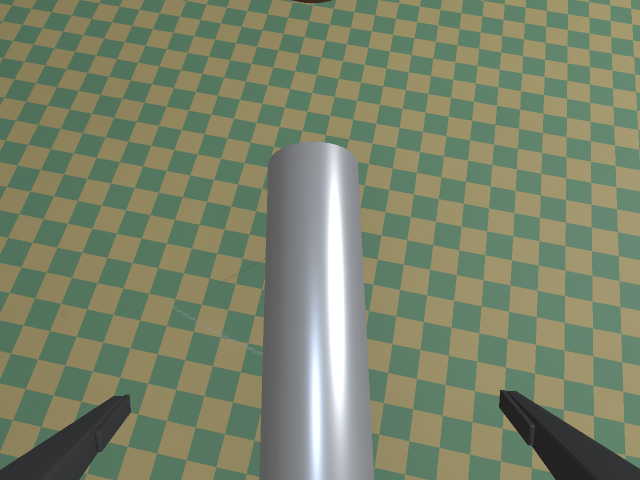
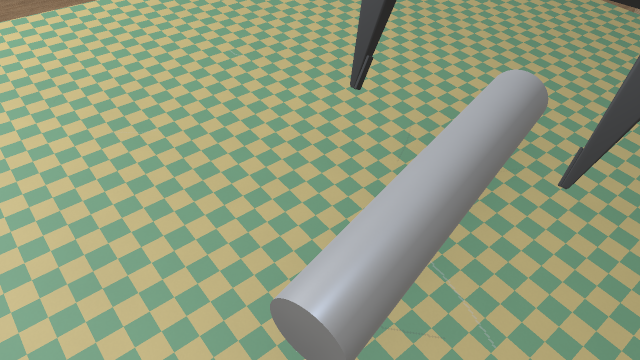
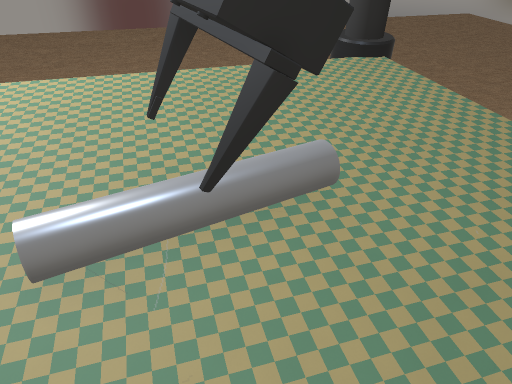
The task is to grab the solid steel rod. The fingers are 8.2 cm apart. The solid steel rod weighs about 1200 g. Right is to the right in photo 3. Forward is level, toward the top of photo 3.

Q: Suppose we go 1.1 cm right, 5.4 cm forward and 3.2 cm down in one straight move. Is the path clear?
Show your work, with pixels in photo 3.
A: Path of the gripper's tip: (173, 148) to (208, 151)
Height above the table: 5.4 cm to 2.2 cm
After 4.8 cm, a finger hits the solid steel rod at (230, 182).
Answer: No.
